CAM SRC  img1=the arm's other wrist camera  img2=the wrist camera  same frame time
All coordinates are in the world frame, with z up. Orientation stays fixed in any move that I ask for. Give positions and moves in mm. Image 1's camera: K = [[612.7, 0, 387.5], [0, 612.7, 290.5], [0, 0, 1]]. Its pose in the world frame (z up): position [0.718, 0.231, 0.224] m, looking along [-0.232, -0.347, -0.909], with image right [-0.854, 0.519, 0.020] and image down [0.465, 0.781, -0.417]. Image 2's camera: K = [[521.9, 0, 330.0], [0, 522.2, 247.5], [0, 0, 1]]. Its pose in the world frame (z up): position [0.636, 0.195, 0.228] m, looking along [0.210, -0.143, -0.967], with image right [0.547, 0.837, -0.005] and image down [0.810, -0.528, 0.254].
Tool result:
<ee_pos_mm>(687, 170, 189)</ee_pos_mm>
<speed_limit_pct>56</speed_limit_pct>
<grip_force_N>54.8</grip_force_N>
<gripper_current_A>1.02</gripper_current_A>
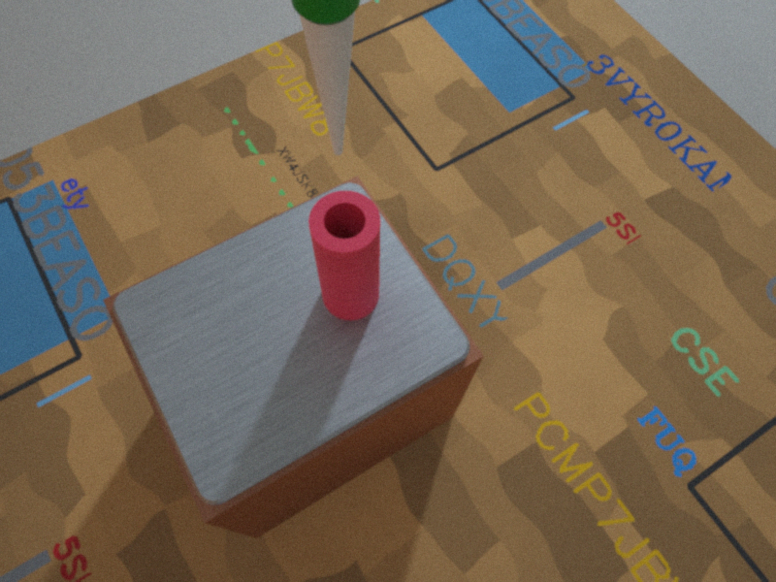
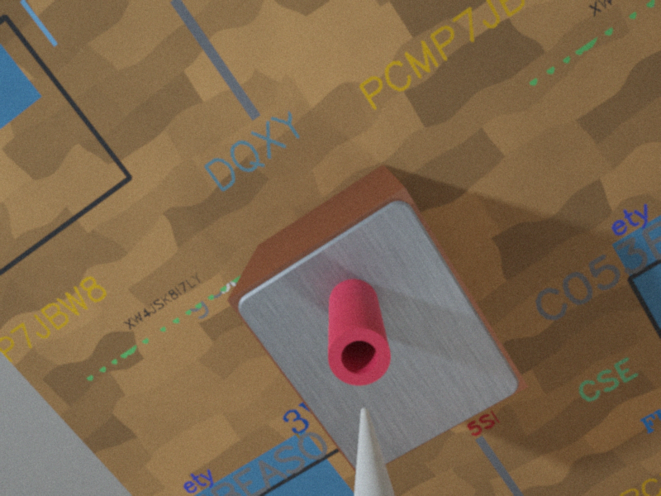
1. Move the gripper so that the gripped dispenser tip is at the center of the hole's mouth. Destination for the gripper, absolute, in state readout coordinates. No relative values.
(687, 170, 166)

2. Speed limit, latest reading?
56%
